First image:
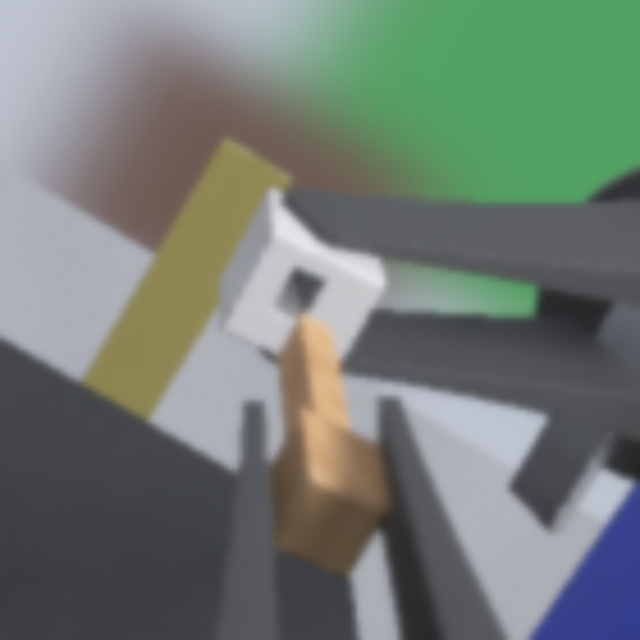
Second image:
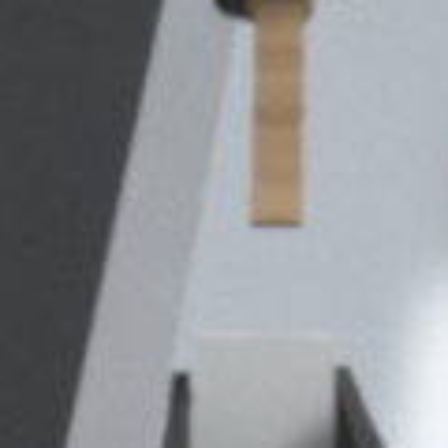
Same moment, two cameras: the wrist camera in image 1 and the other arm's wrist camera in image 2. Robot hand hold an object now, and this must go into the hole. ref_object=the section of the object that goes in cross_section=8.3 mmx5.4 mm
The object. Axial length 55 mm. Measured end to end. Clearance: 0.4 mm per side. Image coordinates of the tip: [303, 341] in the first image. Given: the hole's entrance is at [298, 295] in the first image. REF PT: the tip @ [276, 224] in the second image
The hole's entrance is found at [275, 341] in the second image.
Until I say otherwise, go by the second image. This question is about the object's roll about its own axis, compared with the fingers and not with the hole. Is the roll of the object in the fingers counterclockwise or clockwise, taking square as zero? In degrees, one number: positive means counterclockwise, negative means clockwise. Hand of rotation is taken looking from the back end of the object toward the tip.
-29
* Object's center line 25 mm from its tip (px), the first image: [313, 413]
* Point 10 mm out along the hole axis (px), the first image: [300, 318]
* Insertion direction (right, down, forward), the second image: [-0.01, 0.98, -0.18]
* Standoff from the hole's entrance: 19.2 mm
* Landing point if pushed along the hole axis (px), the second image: [275, 341]
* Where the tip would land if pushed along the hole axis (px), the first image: [297, 295]
